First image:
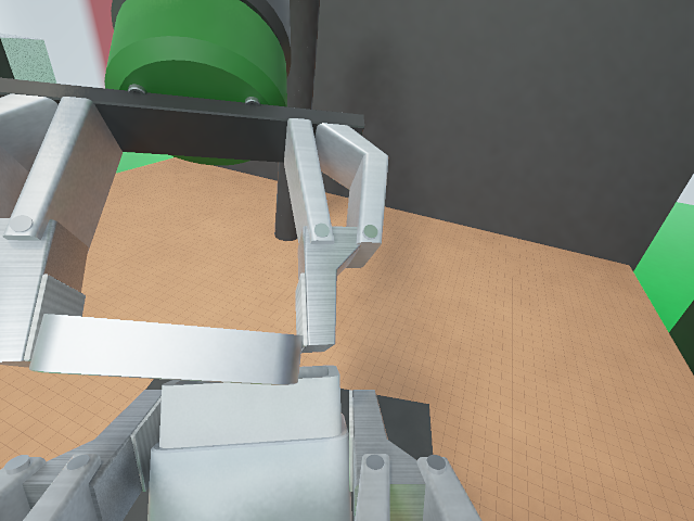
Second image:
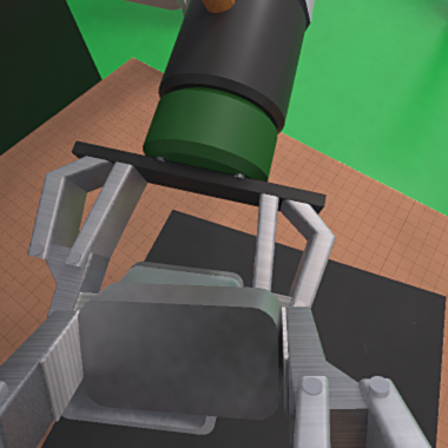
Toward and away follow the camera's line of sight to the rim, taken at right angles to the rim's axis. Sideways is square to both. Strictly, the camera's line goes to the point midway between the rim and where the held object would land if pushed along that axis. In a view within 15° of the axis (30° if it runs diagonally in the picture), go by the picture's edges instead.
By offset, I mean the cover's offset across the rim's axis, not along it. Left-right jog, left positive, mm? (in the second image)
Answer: 8.3 mm

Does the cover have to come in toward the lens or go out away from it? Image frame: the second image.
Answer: out

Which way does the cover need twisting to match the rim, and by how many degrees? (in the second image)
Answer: Clockwise, 9°

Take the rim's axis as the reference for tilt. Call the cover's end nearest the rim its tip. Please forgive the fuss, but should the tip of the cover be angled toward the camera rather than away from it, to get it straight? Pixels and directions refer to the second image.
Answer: No

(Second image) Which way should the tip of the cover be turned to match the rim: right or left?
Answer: Left
